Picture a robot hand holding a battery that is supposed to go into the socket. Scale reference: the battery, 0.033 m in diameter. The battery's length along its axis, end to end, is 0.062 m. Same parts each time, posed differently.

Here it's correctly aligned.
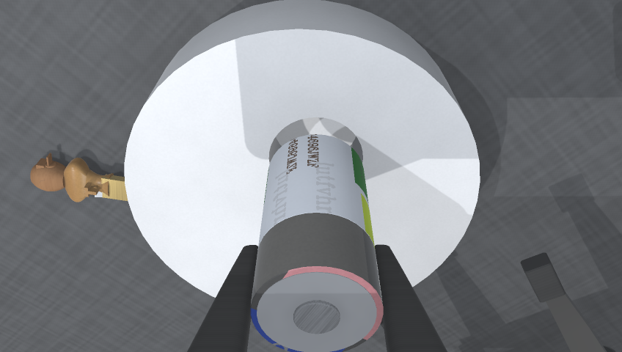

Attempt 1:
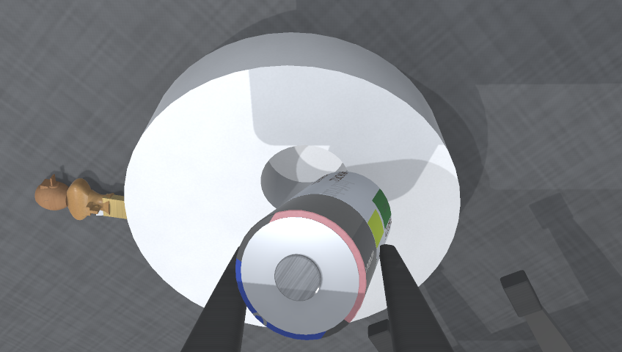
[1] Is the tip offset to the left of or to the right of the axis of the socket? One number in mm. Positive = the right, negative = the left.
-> 14

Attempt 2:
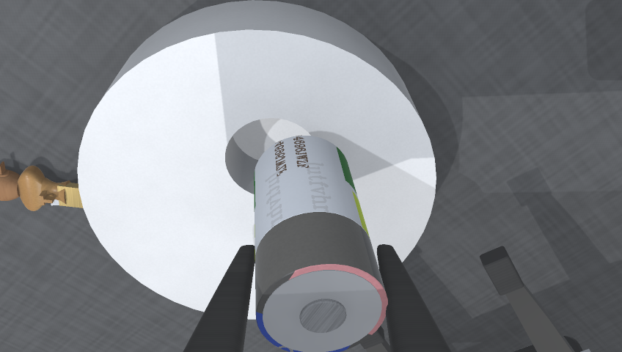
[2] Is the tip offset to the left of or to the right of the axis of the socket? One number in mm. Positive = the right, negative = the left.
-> 10

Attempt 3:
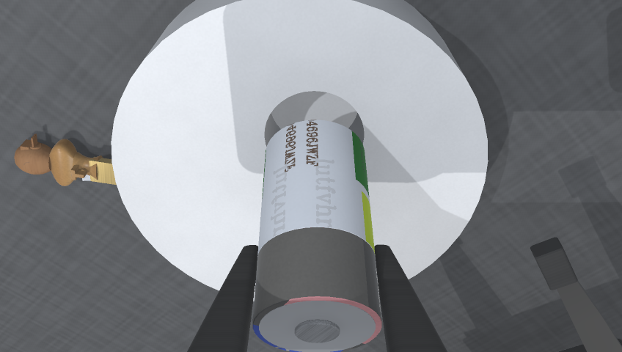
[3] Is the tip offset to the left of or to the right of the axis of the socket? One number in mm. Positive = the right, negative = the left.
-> 0

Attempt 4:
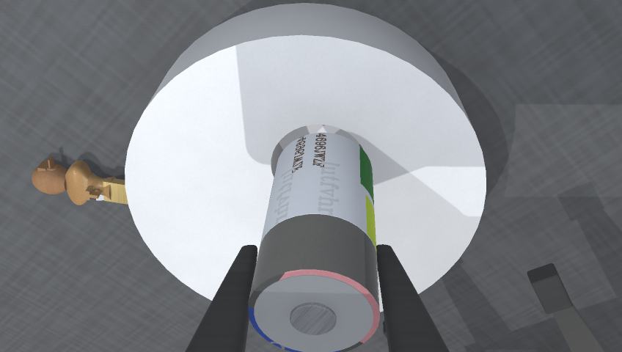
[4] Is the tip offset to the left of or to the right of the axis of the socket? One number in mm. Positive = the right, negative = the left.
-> 2
